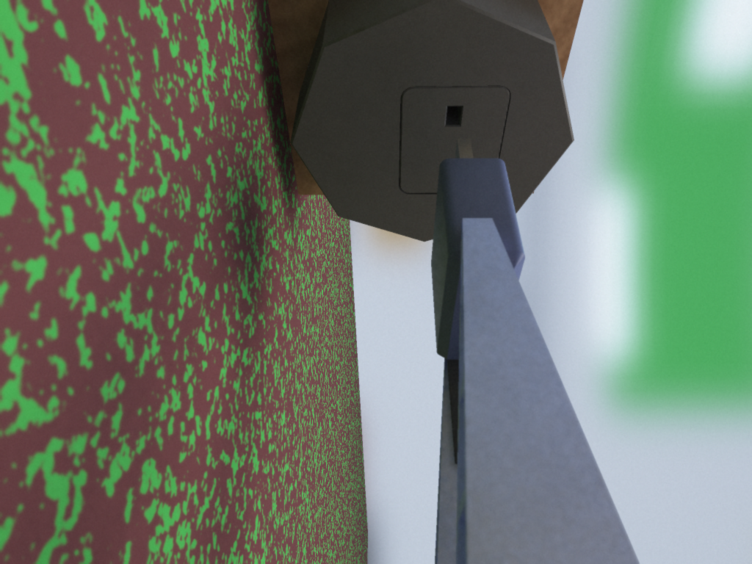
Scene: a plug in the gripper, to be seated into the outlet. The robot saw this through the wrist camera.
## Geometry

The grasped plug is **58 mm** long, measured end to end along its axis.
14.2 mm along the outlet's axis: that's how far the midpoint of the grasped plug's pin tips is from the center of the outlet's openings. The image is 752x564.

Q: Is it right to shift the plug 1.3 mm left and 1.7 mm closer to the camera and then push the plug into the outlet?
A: Yes. It's already straight, so go ahead.

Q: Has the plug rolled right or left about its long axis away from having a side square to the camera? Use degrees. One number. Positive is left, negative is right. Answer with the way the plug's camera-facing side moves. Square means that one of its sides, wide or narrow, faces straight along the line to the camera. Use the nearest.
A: -11.2

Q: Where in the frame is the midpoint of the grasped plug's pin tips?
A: (459, 174)

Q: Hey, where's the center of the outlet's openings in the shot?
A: (450, 144)

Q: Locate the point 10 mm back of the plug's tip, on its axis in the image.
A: (461, 194)

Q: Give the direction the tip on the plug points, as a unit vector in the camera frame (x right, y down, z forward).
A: [0.02, -0.76, 0.65]

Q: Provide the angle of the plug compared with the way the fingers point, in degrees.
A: 0.0

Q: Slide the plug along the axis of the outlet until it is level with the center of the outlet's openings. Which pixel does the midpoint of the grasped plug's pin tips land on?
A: (455, 148)

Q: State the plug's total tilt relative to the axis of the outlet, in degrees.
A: 0.6

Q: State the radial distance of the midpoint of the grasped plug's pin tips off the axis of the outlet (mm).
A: 2.2
